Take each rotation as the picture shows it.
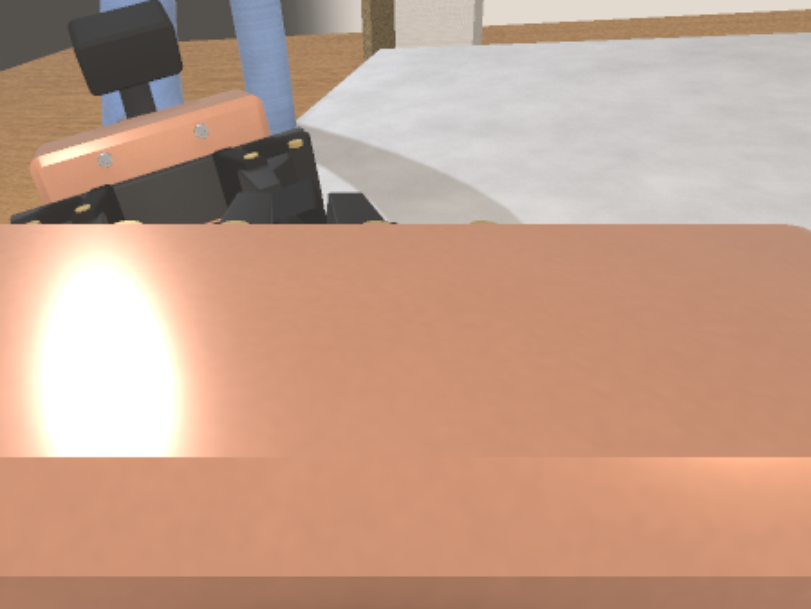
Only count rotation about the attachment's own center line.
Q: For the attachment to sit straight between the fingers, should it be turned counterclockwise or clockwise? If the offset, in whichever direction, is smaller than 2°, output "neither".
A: Clockwise
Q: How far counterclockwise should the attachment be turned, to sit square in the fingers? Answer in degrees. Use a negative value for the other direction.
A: -22
